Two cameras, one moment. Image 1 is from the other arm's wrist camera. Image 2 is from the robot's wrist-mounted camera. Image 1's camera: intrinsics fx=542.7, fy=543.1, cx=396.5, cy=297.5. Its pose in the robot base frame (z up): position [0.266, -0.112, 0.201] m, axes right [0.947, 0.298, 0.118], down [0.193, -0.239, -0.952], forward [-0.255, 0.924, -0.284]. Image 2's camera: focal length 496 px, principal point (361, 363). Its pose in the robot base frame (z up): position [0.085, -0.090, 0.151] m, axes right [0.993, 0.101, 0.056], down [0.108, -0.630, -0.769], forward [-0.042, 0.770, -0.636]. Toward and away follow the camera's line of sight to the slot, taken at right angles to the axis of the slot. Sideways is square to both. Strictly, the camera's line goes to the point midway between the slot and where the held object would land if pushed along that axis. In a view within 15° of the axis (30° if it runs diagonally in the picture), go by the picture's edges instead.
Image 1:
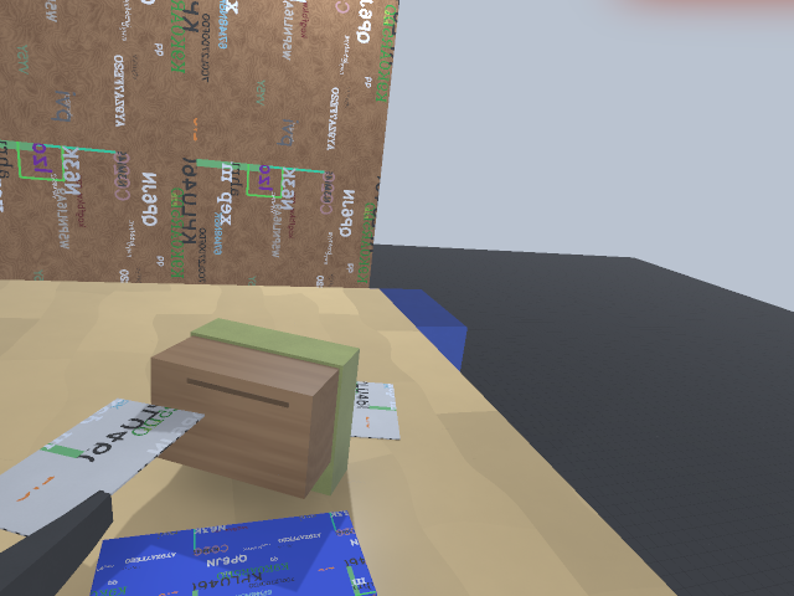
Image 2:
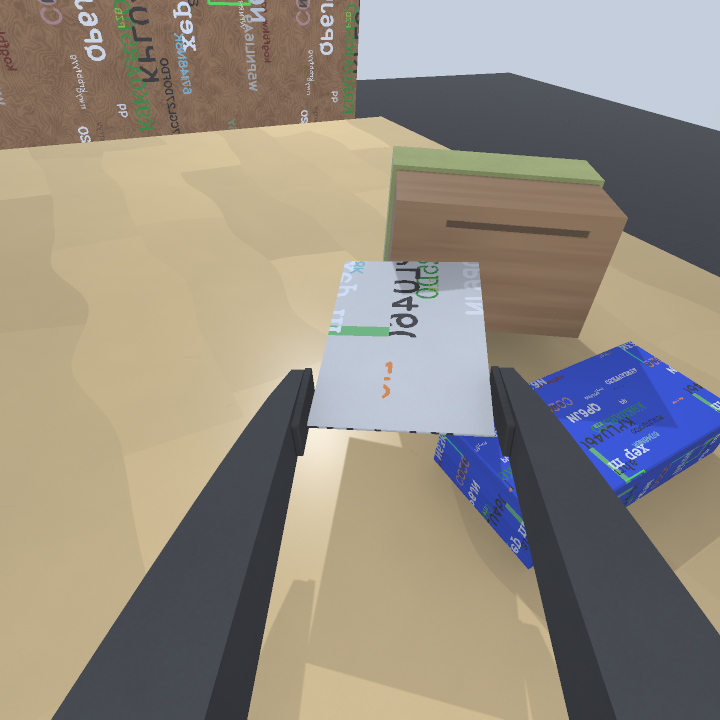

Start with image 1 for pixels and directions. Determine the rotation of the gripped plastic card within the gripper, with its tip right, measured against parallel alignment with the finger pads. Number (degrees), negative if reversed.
4
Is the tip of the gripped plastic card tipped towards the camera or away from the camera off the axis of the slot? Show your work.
Tip at (160, 406)
50 mm back along its center line: (78, 467)
If it were straight, that would be at (81, 458)
The difference has a component of 9.2 px away from the camera
At about 1.67 px/mm, that's 9.2 / 1.67 = 5.5 mm
Its back end leans asin(5.5 / 50) = 6° that way, so its tip points towards the camera
Answer: Towards
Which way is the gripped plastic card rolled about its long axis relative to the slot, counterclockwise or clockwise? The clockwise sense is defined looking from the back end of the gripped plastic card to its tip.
Counterclockwise
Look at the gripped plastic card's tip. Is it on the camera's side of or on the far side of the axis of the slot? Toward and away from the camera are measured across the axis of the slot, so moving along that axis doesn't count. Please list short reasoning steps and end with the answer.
Image 1: tip at (160, 406), slot at (235, 393)
Image 2: tip at (410, 262), slot at (517, 229)
Let g be the gap along the axis, d the offset away from image 1's camera, and s the offset downward in image 1
s ≈ -16.2 mm
In image 1 it looks 32.6 mm out along the axis: 0.64 g + 0.77 d + 0.03 s = 32.6
In image 2 it looks -42.1 mm across the axis (right is positive): -0.99 d + 0.15 s = -42.1
Solving: g = 3.5 mm, d = 40.1 mm
Answer: Far side
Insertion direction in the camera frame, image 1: [0.26, -0.25, 0.93]
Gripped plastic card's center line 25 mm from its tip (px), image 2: (408, 300)
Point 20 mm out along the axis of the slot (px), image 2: (528, 253)
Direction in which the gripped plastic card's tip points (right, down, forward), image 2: [0.11, -0.71, 0.70]
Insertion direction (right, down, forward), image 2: [0.06, -0.63, 0.77]
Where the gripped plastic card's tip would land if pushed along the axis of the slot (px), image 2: (410, 258)
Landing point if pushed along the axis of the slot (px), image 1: (164, 403)
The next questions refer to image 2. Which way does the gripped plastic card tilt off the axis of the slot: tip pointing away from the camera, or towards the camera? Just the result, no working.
Towards
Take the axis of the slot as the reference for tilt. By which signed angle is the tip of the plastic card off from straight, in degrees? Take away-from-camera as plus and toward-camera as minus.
-5°
